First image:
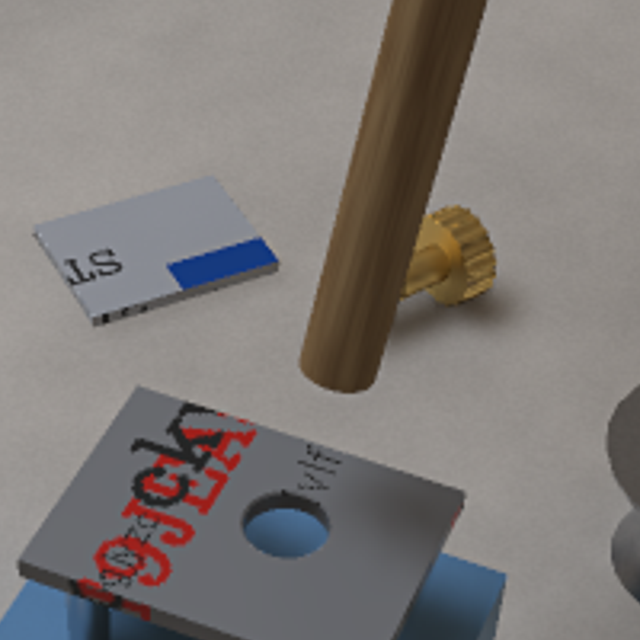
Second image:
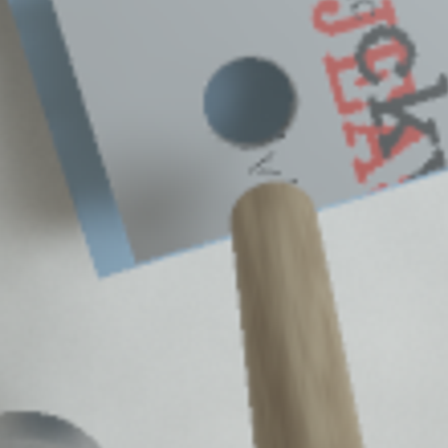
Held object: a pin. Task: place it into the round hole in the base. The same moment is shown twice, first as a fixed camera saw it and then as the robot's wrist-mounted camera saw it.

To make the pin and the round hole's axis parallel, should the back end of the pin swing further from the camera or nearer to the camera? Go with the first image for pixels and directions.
nearer
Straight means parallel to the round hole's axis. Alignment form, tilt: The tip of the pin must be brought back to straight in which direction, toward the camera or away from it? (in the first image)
The tip must be brought back 9° away from the camera.
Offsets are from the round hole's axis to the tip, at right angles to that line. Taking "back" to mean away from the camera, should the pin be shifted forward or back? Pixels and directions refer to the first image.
forward
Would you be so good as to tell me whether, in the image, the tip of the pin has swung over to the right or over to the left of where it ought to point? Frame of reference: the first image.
It has swung 9° over to the left.
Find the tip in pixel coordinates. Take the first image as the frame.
[337, 369]
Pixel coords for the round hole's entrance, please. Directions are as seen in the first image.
[287, 523]
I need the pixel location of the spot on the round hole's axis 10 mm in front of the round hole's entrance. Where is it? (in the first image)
[291, 461]
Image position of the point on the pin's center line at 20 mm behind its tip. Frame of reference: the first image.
[382, 207]
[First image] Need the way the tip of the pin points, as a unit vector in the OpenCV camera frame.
[-0.20, 0.70, 0.68]
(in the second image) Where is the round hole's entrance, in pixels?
[249, 103]
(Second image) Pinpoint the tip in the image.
[273, 220]
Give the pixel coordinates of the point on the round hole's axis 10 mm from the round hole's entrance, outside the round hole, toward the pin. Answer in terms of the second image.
[260, 123]
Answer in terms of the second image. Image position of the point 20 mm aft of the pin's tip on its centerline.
[290, 325]
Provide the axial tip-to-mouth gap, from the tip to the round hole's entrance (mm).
17
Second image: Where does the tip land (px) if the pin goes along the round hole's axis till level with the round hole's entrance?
[254, 178]
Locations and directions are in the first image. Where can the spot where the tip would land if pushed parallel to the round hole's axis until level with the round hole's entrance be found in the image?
[327, 482]
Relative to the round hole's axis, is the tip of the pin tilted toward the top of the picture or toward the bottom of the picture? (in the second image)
up
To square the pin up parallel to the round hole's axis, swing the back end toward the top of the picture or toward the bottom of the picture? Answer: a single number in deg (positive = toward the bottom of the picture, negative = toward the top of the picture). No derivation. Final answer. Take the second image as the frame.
-12
